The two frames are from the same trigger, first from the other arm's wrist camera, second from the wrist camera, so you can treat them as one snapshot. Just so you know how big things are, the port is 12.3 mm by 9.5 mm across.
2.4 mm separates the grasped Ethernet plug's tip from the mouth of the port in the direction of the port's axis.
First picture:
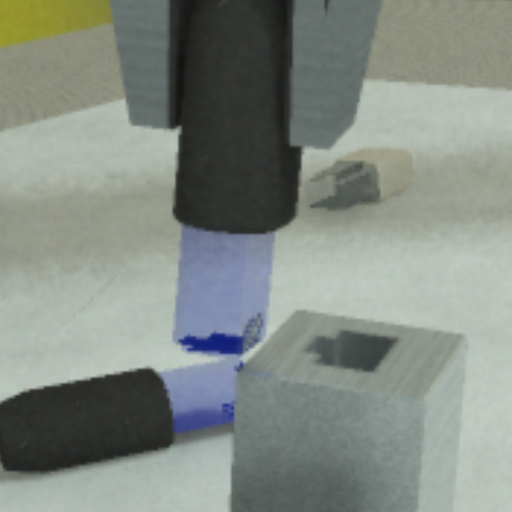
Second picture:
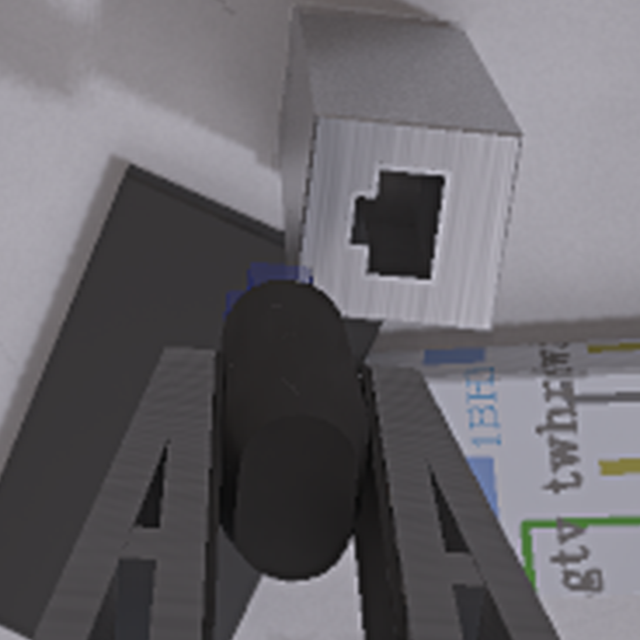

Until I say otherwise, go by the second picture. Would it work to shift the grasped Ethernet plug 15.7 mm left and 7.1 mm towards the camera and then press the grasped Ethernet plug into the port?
No. That move goes the wrong way. Swing the grasped Ethernet plug's tail end 6.6 degrees away from the camera, pivoting on its tip. Shift the grasped Ethernet plug 15.7 mm right and 7.1 mm towards the camera. Then push it straight in.
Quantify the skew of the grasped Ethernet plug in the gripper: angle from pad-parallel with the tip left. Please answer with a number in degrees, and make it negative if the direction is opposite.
0.4
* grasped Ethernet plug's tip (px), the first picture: (224, 346)
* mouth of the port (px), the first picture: (356, 351)
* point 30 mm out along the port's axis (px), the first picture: (373, 110)
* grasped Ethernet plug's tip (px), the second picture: (275, 315)
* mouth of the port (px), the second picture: (405, 225)
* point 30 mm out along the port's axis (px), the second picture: (441, 355)
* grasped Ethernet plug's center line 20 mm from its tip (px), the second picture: (283, 385)
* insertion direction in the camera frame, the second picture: [-0.01, -0.23, 0.97]
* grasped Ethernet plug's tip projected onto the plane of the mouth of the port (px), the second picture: (274, 305)
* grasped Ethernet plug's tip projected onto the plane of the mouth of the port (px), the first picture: (223, 365)
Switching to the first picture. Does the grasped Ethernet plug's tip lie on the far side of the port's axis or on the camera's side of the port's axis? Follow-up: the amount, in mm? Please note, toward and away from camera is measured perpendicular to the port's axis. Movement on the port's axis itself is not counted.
6.9 mm to the camera's side
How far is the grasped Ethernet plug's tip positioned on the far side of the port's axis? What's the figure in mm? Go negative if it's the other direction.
-6.9
